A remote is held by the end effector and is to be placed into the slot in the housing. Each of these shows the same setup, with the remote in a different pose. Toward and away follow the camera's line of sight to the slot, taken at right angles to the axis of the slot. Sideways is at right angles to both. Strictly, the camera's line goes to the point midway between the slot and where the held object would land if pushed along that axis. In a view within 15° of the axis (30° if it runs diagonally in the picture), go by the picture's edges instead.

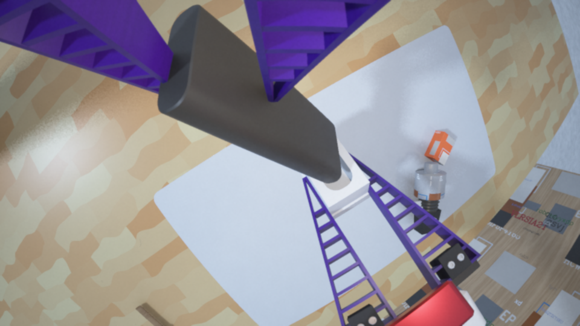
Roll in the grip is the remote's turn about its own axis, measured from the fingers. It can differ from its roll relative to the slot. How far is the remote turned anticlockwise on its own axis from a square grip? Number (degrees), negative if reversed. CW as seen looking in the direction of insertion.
4

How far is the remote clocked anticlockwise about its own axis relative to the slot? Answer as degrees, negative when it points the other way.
-26

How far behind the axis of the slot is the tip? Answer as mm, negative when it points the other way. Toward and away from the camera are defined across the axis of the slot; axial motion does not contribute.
1.0

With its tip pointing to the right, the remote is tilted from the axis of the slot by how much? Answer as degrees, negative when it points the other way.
19
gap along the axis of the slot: 9.9 mm

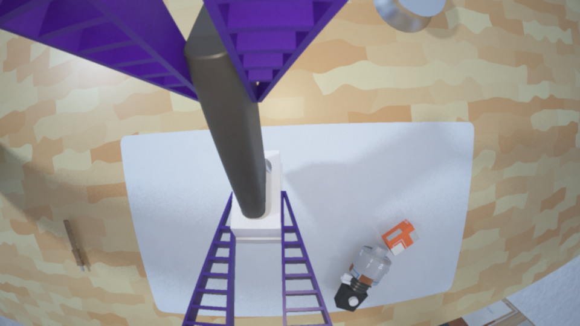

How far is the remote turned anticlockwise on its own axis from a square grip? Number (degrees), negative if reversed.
0

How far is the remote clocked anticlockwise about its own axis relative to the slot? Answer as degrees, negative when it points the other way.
0

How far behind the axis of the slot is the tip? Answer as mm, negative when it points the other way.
-2.2

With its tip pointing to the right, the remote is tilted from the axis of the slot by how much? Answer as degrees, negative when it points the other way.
0
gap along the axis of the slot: 2.7 mm

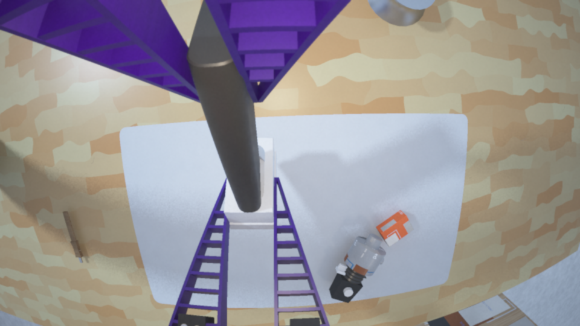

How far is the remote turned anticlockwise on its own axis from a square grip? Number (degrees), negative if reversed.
3

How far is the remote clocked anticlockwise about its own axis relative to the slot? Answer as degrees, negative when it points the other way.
3

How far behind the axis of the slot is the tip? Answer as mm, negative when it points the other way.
-8.6

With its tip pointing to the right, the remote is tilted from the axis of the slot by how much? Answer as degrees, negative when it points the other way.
-1
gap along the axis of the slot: 2.2 mm

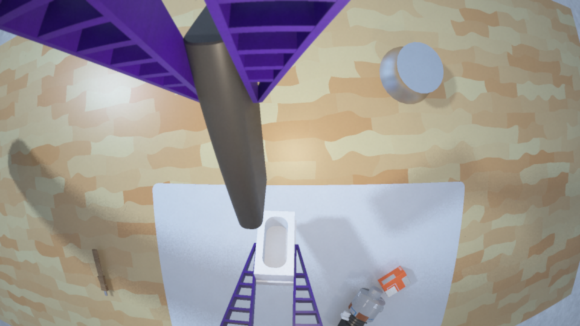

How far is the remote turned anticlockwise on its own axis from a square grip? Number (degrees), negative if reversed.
-4

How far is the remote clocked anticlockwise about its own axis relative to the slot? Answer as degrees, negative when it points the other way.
-1

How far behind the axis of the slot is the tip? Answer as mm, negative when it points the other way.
4.5

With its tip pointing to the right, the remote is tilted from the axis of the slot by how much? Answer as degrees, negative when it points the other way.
0
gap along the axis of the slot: 63.4 mm

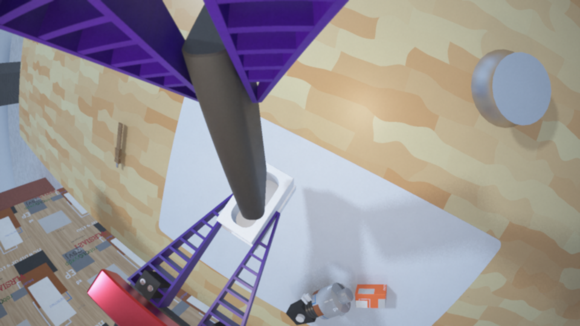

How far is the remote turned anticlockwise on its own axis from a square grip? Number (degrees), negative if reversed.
-2

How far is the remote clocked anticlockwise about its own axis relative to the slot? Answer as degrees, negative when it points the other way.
31

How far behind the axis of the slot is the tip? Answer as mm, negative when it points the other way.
-2.3

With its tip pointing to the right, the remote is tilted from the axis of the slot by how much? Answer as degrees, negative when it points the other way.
-4
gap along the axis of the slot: 25.6 mm

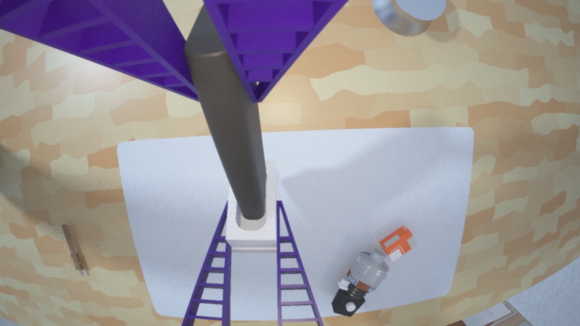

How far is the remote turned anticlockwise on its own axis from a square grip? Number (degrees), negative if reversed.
0

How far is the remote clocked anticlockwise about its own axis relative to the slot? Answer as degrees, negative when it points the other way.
0

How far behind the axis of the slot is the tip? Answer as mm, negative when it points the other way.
2.4

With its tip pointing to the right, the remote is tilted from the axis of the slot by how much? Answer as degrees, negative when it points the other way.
0
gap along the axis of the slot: 4.2 mm

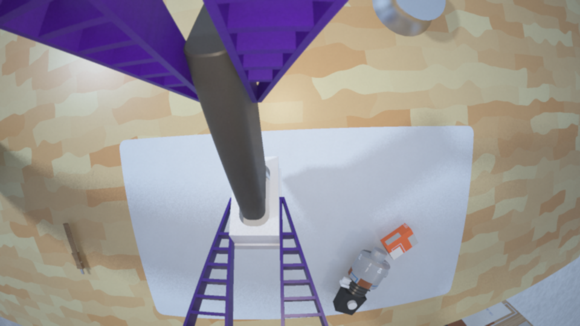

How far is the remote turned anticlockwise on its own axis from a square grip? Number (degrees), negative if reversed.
0

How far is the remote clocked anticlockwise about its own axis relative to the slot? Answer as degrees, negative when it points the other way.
0

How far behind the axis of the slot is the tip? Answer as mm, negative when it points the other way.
0.0

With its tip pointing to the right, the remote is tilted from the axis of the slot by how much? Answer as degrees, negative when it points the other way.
0
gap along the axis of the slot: 4.8 mm

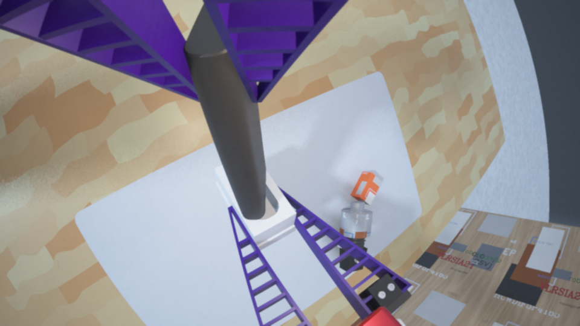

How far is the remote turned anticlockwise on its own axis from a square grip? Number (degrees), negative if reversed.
0

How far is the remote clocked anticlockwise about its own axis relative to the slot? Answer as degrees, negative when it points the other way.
-32

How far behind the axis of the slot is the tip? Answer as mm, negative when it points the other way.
-3.1

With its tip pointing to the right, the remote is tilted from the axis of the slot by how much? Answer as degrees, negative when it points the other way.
4
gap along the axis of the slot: 5.0 mm
